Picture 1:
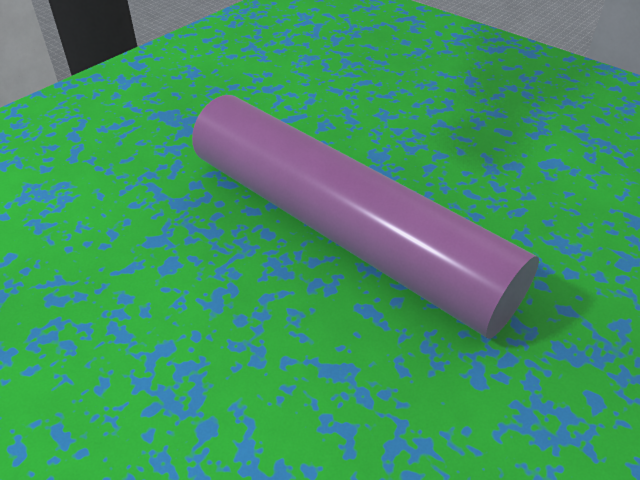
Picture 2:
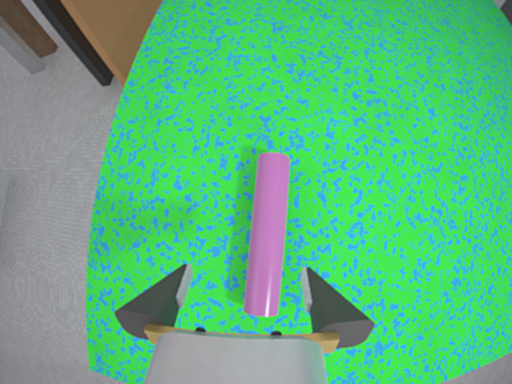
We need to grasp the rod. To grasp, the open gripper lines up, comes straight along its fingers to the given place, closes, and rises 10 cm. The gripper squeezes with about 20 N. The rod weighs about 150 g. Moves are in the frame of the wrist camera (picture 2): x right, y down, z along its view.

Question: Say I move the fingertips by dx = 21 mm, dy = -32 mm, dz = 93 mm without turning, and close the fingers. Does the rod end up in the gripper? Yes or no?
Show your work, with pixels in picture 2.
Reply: Open fingertips: (234, 211) and (305, 211)
Their height above the table: 35 mm
Way in: clear.
The fingers overlap it by 6 mm from their tips.
They meet a corner or a slope.
That's too steep for friction to hold.
Answer: No
